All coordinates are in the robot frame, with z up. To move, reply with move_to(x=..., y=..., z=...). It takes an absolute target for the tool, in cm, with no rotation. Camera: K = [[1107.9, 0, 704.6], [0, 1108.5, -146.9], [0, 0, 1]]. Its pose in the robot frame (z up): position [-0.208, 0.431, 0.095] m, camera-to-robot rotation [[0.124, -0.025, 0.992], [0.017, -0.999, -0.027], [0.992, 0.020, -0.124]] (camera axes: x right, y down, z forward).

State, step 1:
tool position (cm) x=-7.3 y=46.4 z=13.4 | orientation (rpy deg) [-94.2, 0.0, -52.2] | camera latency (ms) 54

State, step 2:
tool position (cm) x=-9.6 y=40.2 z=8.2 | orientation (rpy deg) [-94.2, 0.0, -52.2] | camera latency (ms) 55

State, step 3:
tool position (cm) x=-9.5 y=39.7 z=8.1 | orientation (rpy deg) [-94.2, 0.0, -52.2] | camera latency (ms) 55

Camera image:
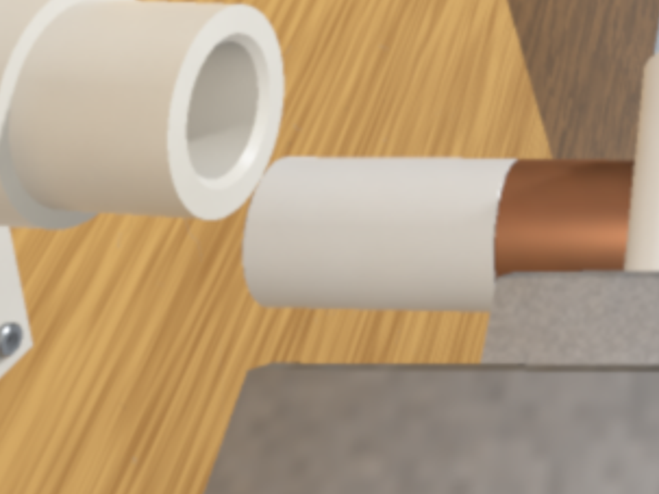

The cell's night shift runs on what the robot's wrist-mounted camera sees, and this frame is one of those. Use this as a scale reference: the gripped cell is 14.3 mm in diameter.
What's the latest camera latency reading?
55 ms
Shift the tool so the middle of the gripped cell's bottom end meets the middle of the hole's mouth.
move_to(x=-8.5, y=40.6, z=7.1)
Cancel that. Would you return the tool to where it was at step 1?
move_to(x=-7.3, y=46.4, z=13.4)
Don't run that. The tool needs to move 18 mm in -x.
move_to(x=-11.3, y=39.7, z=8.1)
